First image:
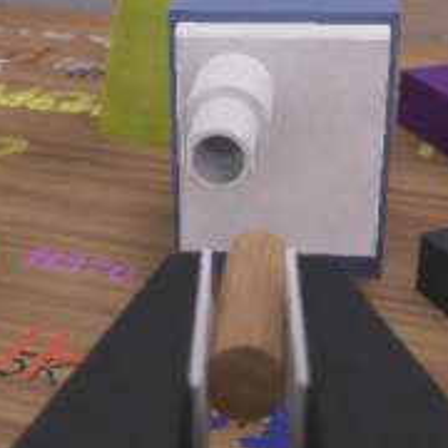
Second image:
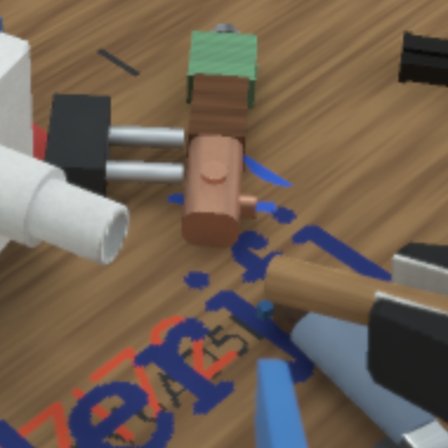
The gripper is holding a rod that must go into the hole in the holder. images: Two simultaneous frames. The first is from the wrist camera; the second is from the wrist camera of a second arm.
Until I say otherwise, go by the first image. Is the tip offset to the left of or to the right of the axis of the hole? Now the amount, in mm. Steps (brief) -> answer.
Tip at (257, 258), hole at (218, 160)
Gap along the axis ≈ 27.9 mm
Pushed straight in, it lands at (265, 180)
Its miss has a component of 50.2 px to the right
Scale that way ≈ 6.31 px/mm
Offset = 50.2 / 6.31 = 8.0 mm
So: right, 8.0 mm

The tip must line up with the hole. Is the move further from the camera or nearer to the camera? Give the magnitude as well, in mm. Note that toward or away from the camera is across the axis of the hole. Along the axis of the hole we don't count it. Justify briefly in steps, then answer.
The first image: tip at (257, 258), hole at (218, 160)
The second image: tip at (273, 277), hole at (115, 236)
Let g be the gap along the axis, d the offset away from the first image's camera, and s the offset to the right in the first image
s ≈ 8.0 mm
In the first image it looks 11.7 mm out along the axis: 0.37 g + 0.93 d - 0.06 s = 11.7
In the second image it looks 28.7 mm out along the axis: 0.94 g + 0.22 d + 0.27 s = 28.7
Solving: g = 27.8 mm, d = 2.1 mm
So: nearer, 2.1 mm

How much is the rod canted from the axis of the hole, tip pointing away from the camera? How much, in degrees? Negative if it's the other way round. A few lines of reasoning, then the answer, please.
Tip at (257, 258)
30 mm back along its center line: (249, 339)
If it were straight, that would be at (244, 380)
The difference has a component of 38.6 px nearer to the camera
At about 7.81 px/mm, that's 38.6 / 7.81 = 4.9 mm
Its back end leans asin(4.9 / 30) = 9° that way, so its tip points further from the camera
So: 9

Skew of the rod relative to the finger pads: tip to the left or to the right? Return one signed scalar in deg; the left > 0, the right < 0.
-2

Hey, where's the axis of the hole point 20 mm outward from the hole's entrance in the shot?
(206, 211)

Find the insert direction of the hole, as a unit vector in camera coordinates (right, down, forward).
[0.09, -0.46, 0.88]

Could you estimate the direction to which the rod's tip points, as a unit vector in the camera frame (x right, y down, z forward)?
[0.08, -0.31, 0.95]

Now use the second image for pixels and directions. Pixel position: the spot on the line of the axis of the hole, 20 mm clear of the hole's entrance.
(215, 276)

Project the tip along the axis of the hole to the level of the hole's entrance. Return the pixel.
(135, 223)
